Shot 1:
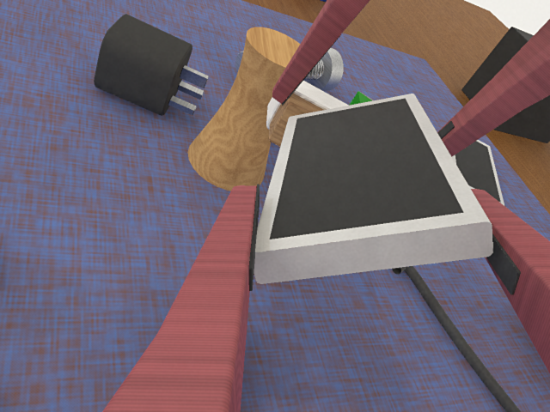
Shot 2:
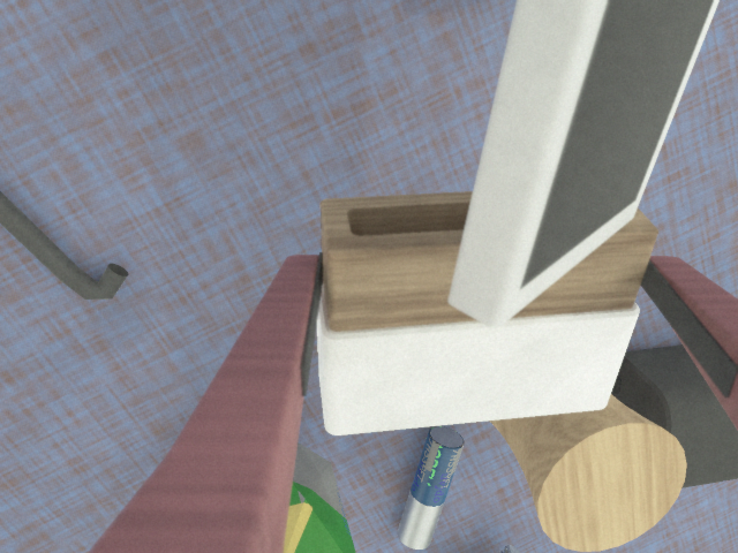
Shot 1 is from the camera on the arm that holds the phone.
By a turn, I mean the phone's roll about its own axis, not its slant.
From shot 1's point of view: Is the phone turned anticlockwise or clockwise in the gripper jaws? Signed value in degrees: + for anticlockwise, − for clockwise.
13.3
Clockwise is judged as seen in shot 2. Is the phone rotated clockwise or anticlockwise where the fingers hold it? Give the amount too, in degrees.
13.3° anticlockwise
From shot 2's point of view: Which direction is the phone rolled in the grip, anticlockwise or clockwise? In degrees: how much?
13.3° anticlockwise
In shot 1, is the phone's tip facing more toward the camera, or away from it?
Away
